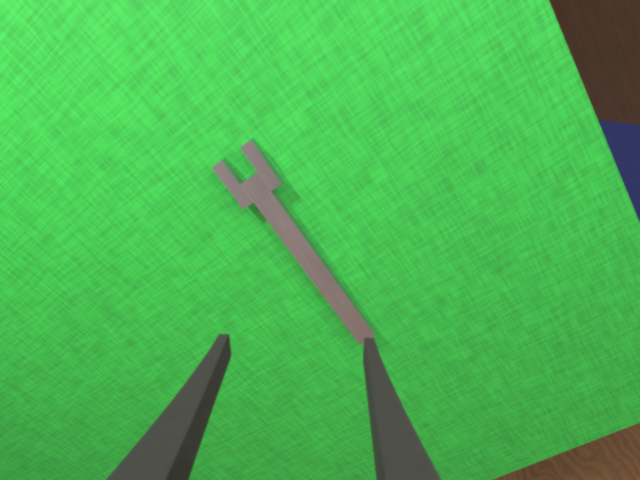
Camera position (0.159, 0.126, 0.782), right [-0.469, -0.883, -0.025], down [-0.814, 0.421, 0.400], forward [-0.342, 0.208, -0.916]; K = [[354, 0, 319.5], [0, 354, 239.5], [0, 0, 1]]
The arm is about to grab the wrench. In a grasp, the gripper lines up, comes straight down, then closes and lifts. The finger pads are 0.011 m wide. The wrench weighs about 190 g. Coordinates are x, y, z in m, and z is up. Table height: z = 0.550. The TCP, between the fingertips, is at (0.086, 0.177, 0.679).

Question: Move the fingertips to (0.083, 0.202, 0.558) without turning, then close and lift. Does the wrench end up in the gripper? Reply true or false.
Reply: false
